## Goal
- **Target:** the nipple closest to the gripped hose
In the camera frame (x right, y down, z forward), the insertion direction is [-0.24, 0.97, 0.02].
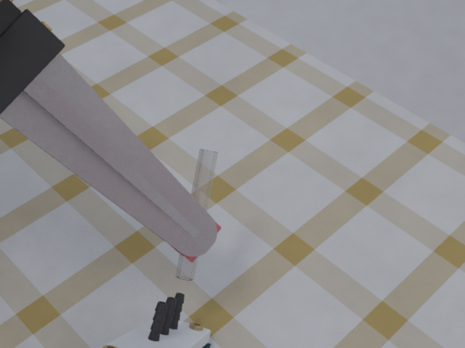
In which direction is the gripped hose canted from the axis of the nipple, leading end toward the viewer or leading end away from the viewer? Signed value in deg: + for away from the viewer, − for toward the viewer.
-2.1
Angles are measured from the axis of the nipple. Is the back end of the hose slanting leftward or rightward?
It slants leftward.
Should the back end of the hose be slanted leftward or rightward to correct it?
It should be slanted rightward.
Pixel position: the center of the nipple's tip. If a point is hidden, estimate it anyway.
x=180, y=293
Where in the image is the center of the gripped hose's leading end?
x=184, y=278
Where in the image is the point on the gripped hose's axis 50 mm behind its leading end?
x=207, y=158
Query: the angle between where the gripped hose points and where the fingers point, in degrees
59.3°
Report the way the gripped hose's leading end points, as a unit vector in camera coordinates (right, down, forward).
[-0.19, 0.98, -0.01]
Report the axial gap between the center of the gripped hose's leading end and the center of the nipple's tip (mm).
7.1 mm
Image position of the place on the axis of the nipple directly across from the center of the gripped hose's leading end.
x=184, y=277
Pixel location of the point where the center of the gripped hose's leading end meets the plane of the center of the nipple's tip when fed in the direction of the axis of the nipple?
x=180, y=295
